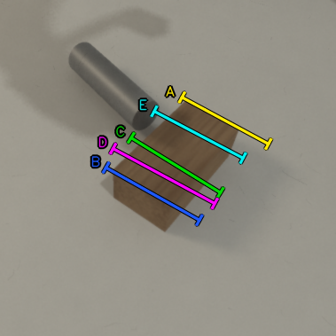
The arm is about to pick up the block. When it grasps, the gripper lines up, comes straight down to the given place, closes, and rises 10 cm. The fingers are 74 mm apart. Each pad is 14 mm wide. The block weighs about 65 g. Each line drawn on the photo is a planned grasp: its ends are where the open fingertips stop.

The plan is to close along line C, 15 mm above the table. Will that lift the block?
Yes.
